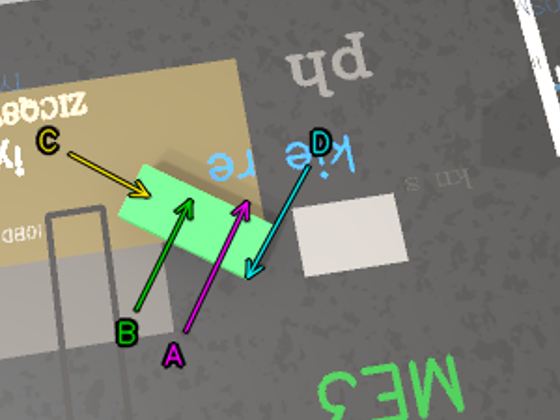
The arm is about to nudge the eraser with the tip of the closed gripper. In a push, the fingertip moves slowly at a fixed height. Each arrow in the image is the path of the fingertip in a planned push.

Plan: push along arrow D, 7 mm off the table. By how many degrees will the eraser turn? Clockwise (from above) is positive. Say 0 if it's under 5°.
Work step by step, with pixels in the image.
The push goes from (308, 166) to (248, 277).
In the image, it goes mostly down.
The center of mass is at (196, 222).
The push's line passes right of the center of mass.
Pushing down, right of the center of mass, turns it clockwise.
Answer: 49
